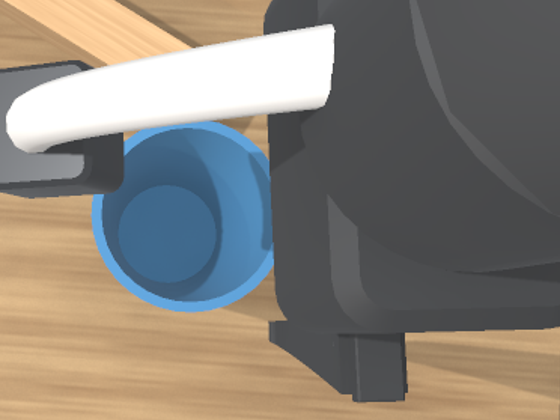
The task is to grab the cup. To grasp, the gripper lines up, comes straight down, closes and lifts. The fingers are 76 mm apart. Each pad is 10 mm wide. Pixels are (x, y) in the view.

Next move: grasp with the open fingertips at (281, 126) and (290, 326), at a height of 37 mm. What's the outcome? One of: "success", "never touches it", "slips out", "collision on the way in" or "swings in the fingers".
never touches it
